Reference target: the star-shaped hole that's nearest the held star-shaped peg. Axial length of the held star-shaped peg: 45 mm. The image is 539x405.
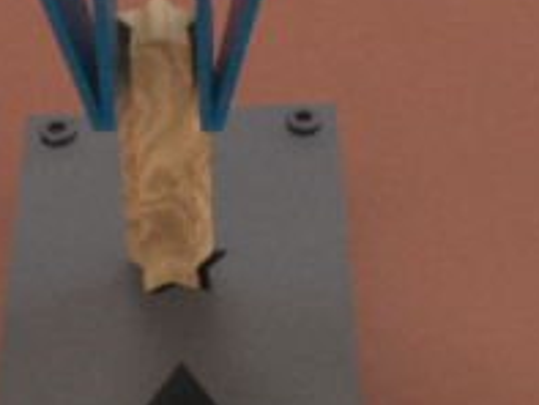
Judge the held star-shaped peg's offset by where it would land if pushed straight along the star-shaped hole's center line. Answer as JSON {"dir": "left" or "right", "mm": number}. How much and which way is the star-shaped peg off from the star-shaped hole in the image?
{"dir": "left", "mm": 1.7}
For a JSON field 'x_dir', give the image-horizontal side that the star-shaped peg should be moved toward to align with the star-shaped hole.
right
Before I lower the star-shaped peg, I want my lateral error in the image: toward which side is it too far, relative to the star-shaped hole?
The left.
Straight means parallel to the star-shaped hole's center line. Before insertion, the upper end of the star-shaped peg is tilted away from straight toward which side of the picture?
Right
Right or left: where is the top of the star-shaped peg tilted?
right
